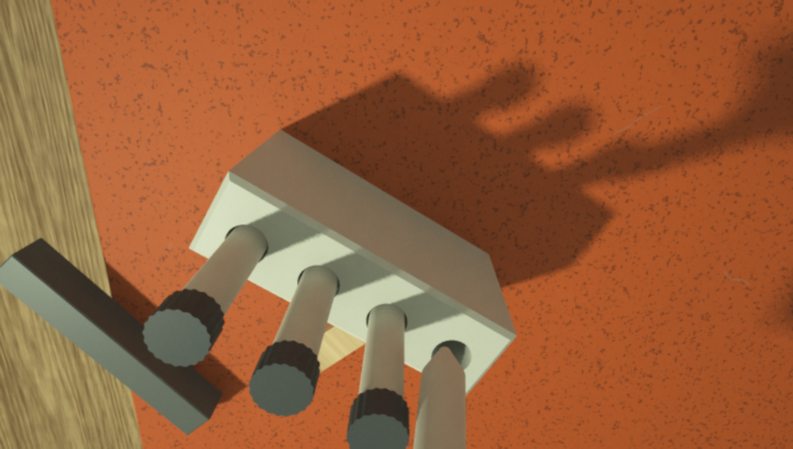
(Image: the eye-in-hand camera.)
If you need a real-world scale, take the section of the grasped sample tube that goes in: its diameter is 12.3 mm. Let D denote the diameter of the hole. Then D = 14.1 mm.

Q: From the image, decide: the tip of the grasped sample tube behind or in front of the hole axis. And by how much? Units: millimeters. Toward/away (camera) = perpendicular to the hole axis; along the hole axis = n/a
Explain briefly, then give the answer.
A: Tip at (444, 350), hole at (451, 357)
Gap along the axis ≈ 21.6 mm
Pushed straight in, it lands at (440, 312)
Its miss has a component of 45.9 px toward the viewer
Scale that way ≈ 2.49 px/mm
Offset = 45.9 / 2.49 = 18.4 mm
=> in front, 18.4 mm
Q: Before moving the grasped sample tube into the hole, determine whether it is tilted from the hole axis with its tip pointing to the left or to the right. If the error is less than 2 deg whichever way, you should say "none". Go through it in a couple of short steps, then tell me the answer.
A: Tip at (444, 350)
30 mm back along its center line: (440, 431)
If it were straight, that would be at (452, 425)
The difference has a component of 13.0 px to the left
At about 4.15 px/mm, that's 13.0 / 4.15 = 3.1 mm
Its back end leans asin(3.1 / 30) = 6° that way, so its tip points to the right
=> right
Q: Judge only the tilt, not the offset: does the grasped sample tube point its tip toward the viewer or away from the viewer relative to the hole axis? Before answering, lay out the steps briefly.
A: Tip at (444, 350)
30 mm back along its center line: (440, 431)
If it were straight, that would be at (452, 425)
The difference has a component of 6.0 px away from the viewer
At about 3.26 px/mm, that's 6.0 / 3.26 = 1.8 mm
Its back end leans asin(1.8 / 30) = 3° that way, so its tip points toward the viewer
=> toward
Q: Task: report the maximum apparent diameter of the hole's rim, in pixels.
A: 41 px
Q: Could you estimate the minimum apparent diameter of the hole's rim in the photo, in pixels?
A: 34 px
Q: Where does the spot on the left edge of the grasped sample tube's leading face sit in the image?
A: (439, 350)
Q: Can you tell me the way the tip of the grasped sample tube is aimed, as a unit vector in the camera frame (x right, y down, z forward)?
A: [0.12, -0.43, 0.89]
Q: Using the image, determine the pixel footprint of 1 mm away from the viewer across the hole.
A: 2.4
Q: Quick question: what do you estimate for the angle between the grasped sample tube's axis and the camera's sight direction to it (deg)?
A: 40 deg
